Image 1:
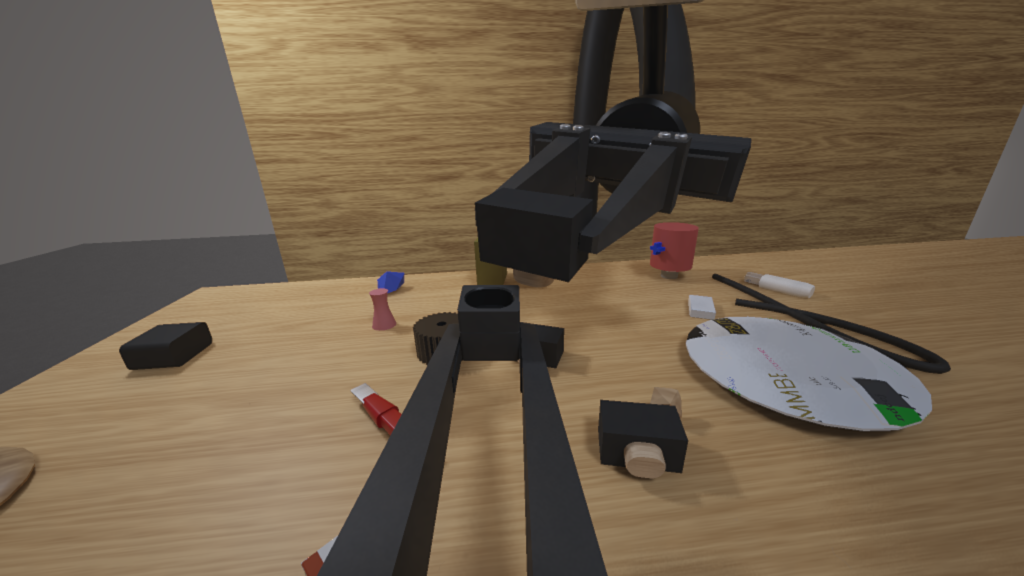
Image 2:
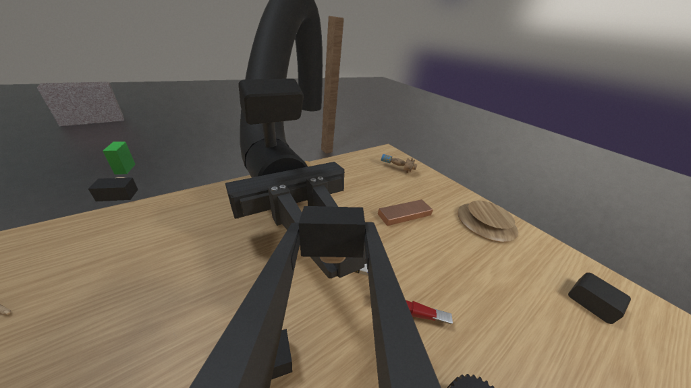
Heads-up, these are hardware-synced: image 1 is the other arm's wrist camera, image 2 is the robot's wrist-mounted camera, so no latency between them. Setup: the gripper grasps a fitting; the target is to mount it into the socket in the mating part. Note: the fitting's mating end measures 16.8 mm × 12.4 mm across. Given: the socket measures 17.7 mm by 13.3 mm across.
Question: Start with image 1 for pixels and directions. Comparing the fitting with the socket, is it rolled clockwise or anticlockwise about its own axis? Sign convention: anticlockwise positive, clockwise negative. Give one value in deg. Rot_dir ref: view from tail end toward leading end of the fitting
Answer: -30
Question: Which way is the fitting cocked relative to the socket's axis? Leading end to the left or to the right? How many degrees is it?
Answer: 2° right
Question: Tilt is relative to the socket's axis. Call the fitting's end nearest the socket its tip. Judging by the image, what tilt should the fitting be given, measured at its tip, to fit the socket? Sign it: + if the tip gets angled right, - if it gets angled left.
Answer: -2°
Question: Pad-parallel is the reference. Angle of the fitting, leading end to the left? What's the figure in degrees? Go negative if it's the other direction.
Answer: -2
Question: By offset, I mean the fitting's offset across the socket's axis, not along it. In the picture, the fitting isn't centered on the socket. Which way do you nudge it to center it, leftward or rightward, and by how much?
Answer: Leftward, 16.9 mm
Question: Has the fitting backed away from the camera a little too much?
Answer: Yes
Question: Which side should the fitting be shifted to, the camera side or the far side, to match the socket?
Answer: The camera side, 11.9 mm.
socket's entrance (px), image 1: [489, 297]
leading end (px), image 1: [533, 278]
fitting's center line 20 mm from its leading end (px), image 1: [533, 231]
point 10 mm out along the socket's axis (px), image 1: [488, 273]
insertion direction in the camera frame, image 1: [0.00, 0.85, 0.53]
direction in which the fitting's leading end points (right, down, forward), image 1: [0.04, 0.85, 0.53]
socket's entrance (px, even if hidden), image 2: [346, 240]
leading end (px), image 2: [332, 256]
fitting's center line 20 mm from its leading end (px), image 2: [332, 230]
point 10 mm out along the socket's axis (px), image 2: [346, 228]
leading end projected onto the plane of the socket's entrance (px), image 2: [332, 258]
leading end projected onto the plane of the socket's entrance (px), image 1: [533, 280]
